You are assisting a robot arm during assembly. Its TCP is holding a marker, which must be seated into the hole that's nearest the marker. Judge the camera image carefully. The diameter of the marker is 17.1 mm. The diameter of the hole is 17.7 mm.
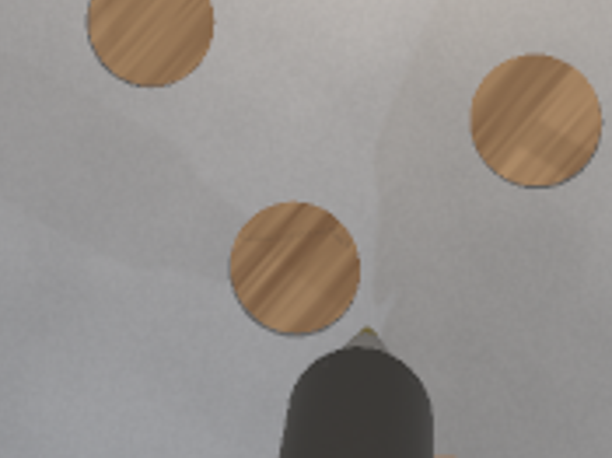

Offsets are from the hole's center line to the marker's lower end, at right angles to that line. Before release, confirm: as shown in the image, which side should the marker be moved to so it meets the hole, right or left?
Left
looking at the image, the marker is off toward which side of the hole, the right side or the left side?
the right side
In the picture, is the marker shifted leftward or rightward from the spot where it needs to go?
It's shifted rightward.
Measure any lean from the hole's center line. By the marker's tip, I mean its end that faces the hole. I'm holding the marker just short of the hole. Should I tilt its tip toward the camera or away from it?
Away from the camera.
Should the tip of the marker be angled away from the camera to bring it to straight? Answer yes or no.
yes
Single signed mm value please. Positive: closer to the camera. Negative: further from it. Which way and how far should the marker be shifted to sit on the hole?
5
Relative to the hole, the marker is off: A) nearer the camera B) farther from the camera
B
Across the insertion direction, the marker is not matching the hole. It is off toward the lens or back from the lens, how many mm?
Back from the lens, 5 mm.
